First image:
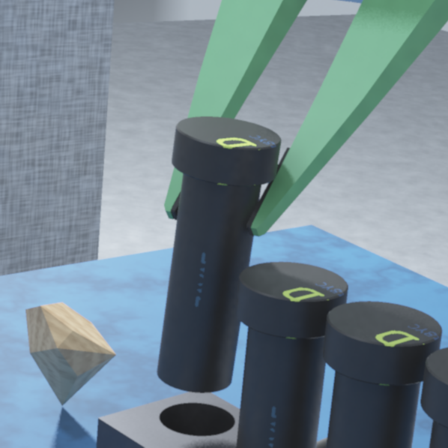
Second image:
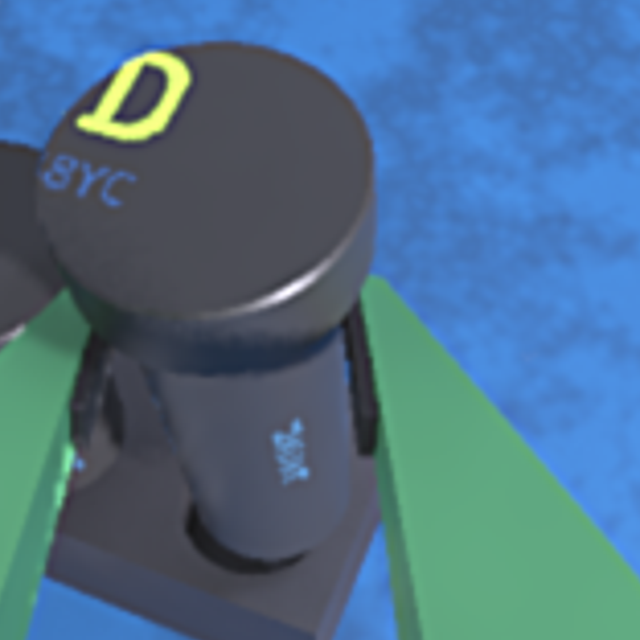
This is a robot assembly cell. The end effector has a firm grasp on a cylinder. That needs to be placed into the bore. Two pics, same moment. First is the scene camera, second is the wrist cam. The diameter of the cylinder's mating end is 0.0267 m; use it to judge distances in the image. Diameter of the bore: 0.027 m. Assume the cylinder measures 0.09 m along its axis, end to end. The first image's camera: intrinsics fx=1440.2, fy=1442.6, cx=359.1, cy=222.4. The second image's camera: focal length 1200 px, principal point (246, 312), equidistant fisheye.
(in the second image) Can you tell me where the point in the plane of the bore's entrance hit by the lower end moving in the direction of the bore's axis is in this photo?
(273, 514)
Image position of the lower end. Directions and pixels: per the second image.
(271, 484)
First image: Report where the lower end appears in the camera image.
(194, 375)
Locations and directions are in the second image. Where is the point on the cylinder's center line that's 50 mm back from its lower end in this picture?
(241, 347)
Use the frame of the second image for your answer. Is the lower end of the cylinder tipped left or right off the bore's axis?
right
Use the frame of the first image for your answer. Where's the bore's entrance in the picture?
(197, 419)
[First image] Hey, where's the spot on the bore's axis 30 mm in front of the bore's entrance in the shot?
(204, 340)
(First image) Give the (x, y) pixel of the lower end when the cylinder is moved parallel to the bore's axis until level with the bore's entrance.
(191, 414)
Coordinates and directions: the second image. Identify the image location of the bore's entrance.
(254, 504)
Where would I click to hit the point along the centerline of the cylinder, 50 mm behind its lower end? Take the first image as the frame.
(213, 244)
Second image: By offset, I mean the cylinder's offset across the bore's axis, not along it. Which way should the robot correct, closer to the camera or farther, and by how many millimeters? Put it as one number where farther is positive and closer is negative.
+2.2 mm
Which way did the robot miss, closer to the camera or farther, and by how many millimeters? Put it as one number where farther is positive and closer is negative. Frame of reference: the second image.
-2.2 mm
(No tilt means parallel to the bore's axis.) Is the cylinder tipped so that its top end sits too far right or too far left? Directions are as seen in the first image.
right
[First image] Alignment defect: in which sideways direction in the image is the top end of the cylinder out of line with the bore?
Right
